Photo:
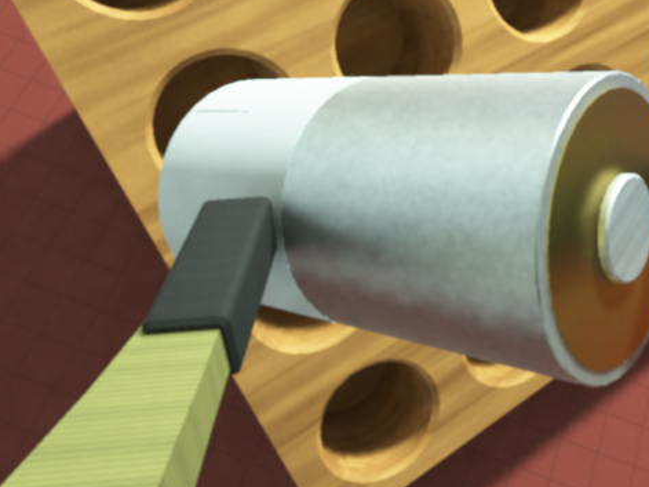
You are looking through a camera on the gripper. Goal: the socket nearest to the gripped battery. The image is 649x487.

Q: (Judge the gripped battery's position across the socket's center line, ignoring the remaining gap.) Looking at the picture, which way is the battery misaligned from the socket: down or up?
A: Up
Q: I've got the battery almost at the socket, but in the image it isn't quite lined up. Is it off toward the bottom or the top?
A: top
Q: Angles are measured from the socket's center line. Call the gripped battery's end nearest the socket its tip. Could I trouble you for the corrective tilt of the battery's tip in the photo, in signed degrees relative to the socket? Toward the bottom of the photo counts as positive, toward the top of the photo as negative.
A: -5°
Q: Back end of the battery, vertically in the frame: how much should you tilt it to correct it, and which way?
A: 5°, down
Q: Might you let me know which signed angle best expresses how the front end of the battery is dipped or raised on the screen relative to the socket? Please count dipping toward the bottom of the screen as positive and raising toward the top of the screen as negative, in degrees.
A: +5°
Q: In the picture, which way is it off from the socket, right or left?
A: left
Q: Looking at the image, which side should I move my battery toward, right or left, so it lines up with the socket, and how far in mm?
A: Right, 9.1 mm
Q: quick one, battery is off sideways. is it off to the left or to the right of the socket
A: to the left
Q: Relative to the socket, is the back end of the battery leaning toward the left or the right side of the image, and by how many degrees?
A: Toward the right side, 26 degrees
